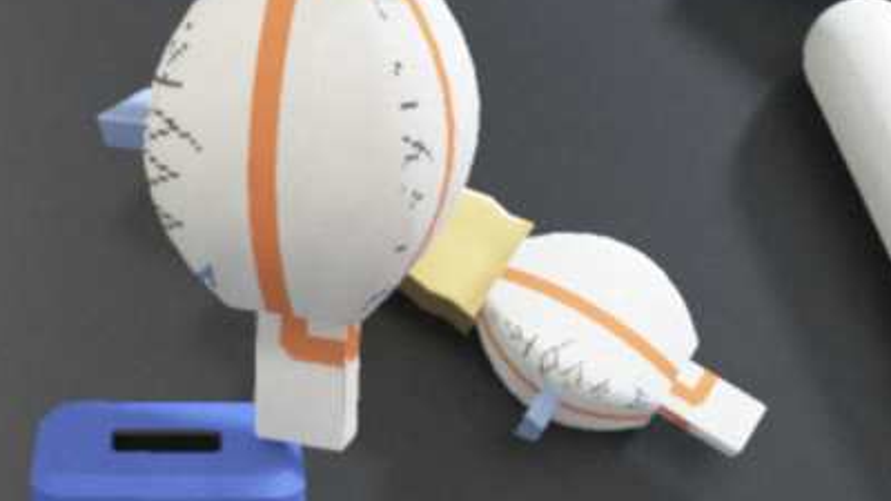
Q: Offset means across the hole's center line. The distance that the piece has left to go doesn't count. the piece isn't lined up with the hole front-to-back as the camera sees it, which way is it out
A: forward, toward the camera
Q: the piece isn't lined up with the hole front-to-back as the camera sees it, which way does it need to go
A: back, away from the camera
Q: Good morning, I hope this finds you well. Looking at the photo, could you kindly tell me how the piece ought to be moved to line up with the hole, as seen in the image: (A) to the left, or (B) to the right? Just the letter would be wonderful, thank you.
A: A
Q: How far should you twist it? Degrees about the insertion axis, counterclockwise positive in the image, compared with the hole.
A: +23
